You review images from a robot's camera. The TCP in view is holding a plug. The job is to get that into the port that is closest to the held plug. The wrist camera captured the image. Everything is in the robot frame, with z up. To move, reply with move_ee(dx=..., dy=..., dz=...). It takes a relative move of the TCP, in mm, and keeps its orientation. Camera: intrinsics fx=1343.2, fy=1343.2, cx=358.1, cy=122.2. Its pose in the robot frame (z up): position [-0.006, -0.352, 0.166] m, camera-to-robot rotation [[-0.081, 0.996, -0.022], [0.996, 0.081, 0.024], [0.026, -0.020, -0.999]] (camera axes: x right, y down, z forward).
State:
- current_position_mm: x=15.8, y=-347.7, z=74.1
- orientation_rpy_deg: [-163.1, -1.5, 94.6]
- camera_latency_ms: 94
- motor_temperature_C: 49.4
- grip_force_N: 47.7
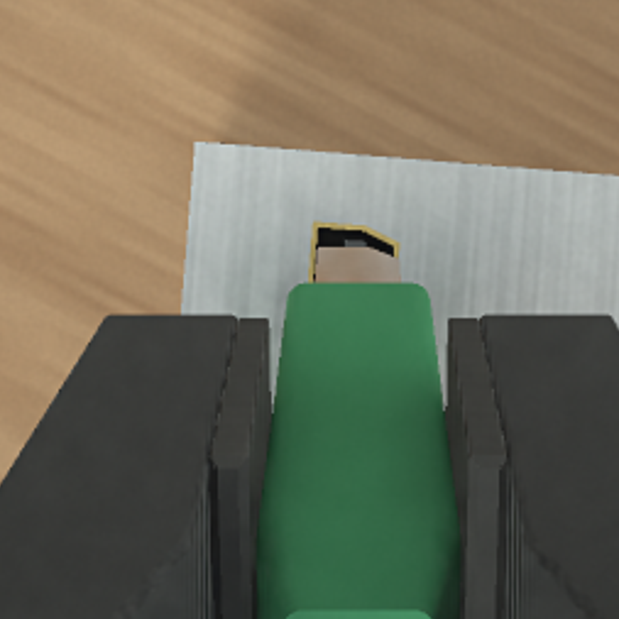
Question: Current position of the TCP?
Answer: x=15.8, y=-347.7, z=74.1
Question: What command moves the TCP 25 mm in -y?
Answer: move_ee(dx=0.0, dy=-25.0, dz=0.0)
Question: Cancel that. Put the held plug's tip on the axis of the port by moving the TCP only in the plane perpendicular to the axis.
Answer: move_ee(dx=0.2, dy=-0.1, dz=0.0)
